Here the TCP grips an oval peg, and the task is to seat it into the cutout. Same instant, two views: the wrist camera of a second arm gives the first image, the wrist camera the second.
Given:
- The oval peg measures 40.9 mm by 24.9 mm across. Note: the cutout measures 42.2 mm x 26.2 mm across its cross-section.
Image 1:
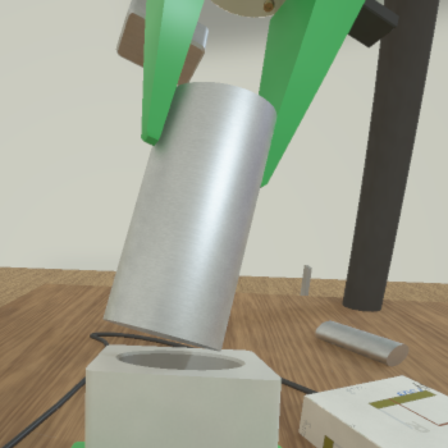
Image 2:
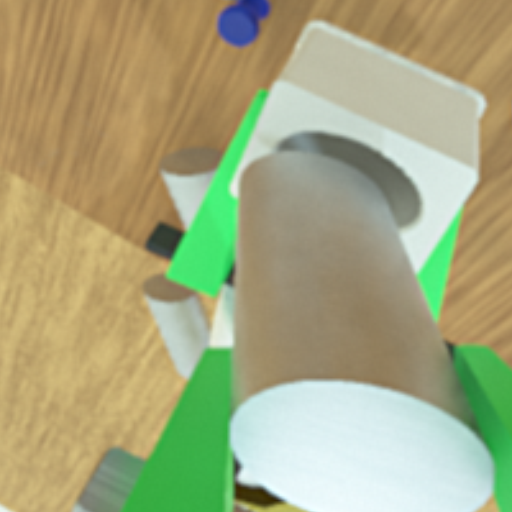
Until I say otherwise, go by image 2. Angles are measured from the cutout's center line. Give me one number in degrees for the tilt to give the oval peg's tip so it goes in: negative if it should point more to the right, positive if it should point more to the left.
-14°
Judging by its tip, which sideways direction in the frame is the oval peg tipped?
Left
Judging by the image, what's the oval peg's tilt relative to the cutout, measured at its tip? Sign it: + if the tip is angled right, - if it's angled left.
-14°
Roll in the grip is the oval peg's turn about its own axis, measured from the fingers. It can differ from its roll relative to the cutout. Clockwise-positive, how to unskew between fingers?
-20°
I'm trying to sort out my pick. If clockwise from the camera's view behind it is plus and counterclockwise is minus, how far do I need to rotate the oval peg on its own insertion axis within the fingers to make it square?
-20°
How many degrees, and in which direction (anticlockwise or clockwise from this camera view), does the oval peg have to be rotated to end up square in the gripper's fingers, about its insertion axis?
20°, anticlockwise
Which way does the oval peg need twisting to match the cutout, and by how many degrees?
Clockwise, 2°
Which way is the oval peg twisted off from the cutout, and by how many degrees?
Counterclockwise, 2°
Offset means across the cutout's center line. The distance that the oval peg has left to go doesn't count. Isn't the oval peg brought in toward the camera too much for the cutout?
No
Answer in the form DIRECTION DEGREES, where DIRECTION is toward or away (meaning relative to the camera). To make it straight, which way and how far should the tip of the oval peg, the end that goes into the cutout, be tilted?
toward 12
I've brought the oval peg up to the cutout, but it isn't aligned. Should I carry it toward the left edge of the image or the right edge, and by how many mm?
The right edge, 6.6 mm
